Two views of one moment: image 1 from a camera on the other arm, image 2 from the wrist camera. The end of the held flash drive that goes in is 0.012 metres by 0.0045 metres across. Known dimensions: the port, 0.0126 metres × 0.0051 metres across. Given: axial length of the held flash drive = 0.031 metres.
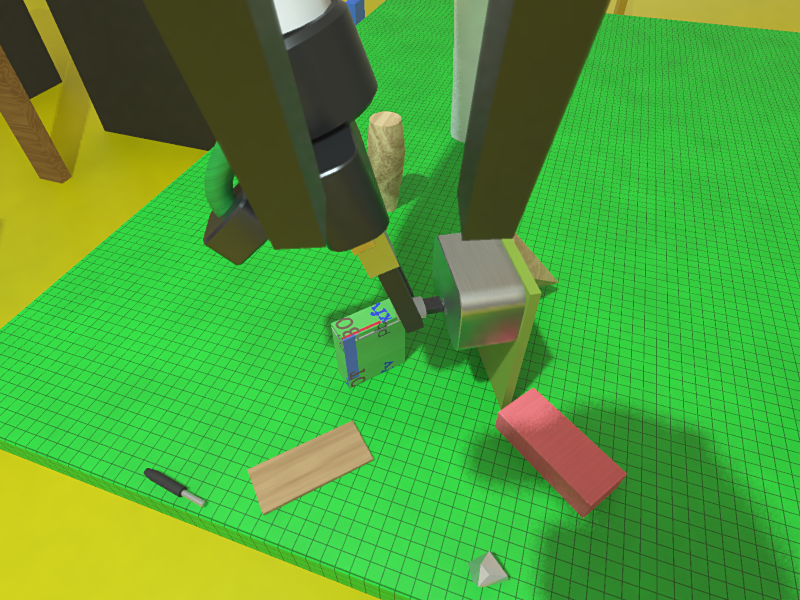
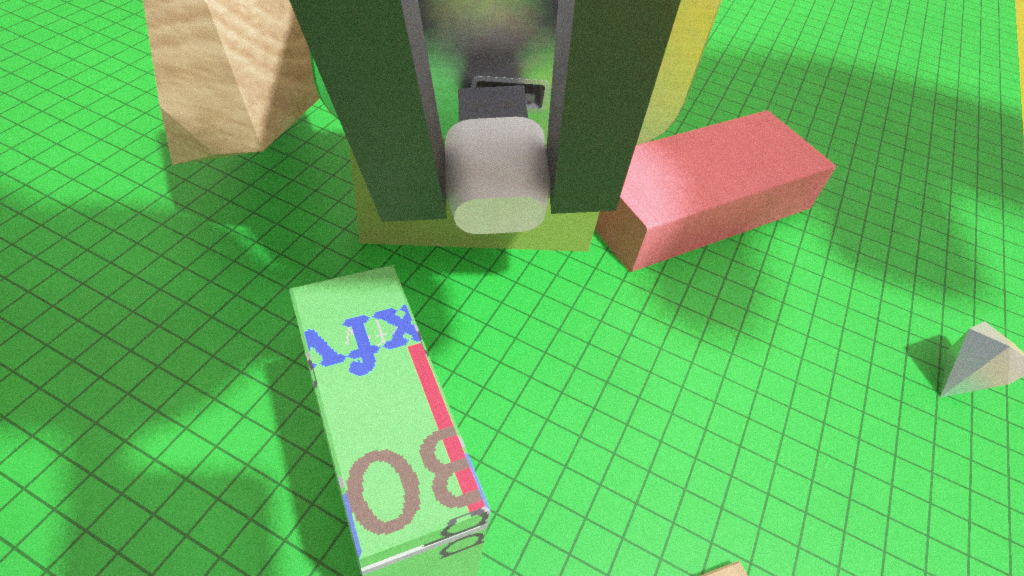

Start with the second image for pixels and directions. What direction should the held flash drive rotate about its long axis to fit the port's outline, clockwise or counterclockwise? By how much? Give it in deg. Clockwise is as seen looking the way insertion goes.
7° clockwise

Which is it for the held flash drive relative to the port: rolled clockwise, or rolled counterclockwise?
counterclockwise

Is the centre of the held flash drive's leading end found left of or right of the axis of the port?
left

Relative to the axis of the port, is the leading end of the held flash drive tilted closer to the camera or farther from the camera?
closer

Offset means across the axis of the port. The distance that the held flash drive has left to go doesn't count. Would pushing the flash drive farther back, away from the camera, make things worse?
No

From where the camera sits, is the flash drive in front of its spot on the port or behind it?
in front
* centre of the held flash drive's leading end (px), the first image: (441, 303)
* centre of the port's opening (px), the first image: (444, 307)
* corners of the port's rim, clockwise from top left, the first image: (442, 297), (446, 311), (446, 316), (441, 303)
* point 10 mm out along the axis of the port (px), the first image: (429, 309)
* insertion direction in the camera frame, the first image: [0.98, -0.14, 0.12]
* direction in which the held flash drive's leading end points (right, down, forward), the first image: [0.98, -0.17, 0.12]
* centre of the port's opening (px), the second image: (509, 95)
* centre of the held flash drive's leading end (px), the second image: (491, 96)
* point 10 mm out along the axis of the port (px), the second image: (512, 127)
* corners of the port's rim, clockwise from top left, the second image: (476, 80), (545, 84), (541, 108), (474, 104)
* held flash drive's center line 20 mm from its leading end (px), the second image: (496, 169)
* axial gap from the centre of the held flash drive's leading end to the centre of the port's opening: 1 mm
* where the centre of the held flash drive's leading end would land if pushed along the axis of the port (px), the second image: (491, 92)
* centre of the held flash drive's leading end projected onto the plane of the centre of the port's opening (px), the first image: (443, 303)

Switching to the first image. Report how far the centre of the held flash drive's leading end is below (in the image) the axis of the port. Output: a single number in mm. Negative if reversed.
-3

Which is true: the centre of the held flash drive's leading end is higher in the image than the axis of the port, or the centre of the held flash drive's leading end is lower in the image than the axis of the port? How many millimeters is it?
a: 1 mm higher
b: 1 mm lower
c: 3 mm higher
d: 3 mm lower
c
